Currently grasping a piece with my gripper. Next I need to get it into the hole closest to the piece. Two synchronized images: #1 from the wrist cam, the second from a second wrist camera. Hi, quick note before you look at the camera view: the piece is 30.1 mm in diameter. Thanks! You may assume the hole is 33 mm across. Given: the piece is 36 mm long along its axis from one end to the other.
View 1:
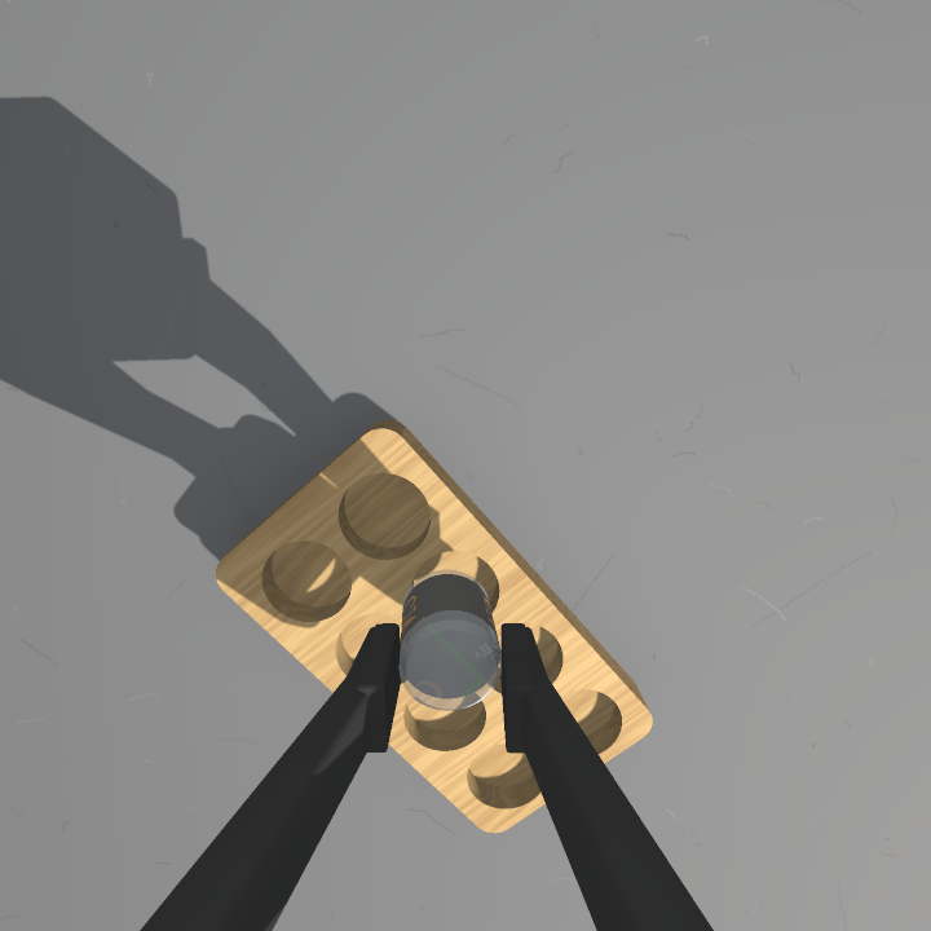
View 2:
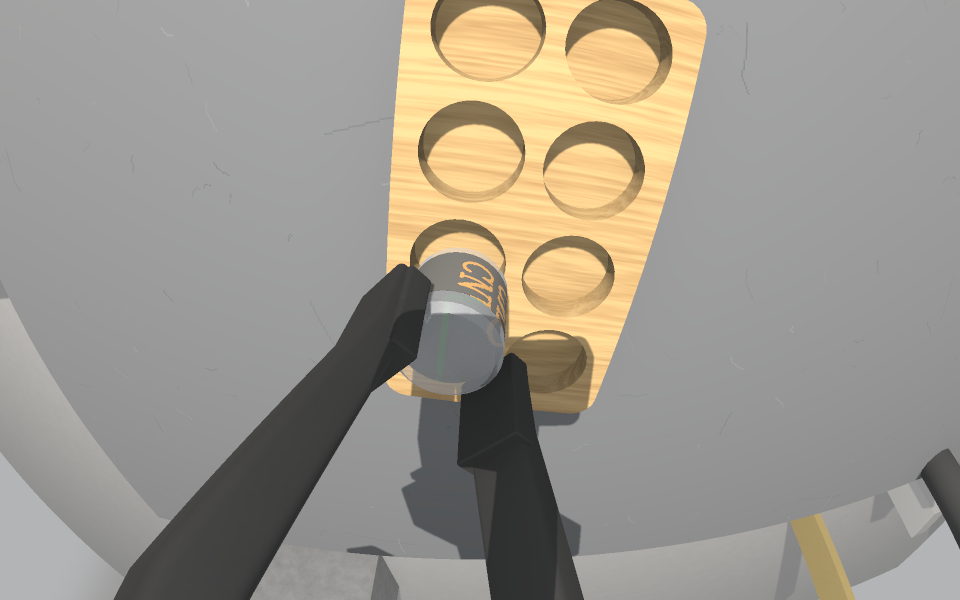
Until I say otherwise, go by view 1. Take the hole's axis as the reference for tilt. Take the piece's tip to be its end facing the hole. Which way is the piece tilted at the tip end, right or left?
Left
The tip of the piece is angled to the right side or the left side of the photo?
It is angled to the left side.
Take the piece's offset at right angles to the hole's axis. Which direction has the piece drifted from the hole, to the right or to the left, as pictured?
It has drifted to the left.
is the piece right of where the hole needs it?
no
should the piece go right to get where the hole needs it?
yes
